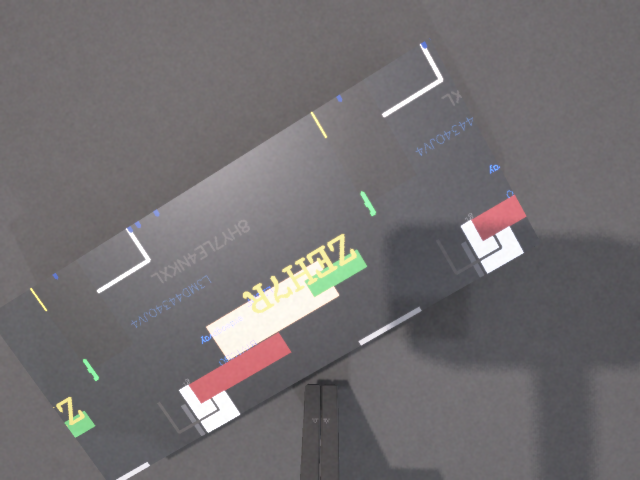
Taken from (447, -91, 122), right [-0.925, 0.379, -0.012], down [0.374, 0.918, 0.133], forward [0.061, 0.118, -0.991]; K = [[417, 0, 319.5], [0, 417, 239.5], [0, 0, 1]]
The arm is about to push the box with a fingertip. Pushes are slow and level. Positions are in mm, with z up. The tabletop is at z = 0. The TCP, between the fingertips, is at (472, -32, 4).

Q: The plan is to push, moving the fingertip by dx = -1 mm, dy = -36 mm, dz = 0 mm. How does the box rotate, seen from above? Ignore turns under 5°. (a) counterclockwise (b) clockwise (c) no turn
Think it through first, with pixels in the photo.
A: The push goes from (321, 398) to (277, 290).
In the photo, it goes mostly up.
The center of mass is at (264, 271). Projected to the push's height, it's at (267, 266).
The push's line passes through the center of mass.
Pushing up, through the center of mass, slides it with almost no turn.
Answer: c
